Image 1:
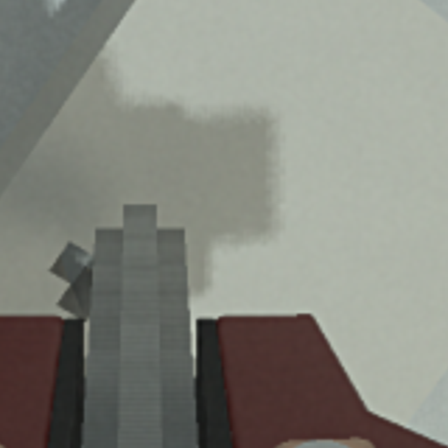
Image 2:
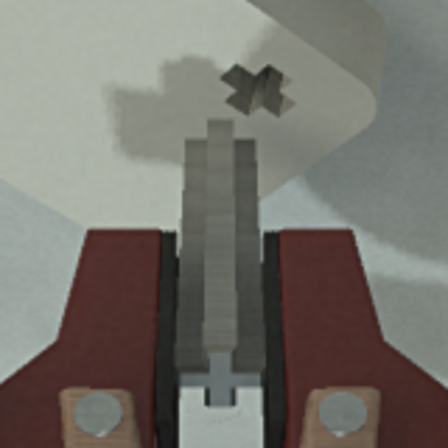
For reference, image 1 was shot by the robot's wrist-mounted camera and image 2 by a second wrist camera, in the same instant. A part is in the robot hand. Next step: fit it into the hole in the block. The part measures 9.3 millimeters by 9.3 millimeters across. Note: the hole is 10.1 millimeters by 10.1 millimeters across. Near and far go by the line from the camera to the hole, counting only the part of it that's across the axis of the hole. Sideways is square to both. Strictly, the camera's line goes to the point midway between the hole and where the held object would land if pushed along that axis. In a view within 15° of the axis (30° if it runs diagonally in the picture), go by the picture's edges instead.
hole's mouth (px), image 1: (96, 278)
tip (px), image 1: (139, 238)
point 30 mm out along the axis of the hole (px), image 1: (152, 401)
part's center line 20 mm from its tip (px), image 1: (139, 359)
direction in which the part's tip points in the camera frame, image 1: [0.00, -0.41, 0.91]
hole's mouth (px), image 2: (257, 91)
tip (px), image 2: (220, 146)
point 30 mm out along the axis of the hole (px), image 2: (210, 276)
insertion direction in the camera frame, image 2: [0.15, -0.73, 0.66]
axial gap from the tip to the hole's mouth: 5.1 mm
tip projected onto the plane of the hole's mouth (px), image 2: (228, 118)
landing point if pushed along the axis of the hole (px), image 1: (130, 223)
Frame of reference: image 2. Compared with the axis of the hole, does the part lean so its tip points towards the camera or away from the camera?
away
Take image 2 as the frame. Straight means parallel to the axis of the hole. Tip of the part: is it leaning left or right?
Left.
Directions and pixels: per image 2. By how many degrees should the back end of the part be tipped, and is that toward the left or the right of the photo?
8.7°, toward the left.
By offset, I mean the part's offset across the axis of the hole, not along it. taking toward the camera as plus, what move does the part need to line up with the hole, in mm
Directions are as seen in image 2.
+6.8 mm
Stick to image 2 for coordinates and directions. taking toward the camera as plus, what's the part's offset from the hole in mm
-6.8 mm
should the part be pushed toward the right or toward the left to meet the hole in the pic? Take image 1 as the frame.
toward the left
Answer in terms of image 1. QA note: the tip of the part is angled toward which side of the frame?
Right
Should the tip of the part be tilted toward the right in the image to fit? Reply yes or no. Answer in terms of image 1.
no
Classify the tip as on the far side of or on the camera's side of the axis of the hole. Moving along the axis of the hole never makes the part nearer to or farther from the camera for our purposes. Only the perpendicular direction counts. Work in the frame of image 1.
camera's side
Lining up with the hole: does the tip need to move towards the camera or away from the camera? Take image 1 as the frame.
away
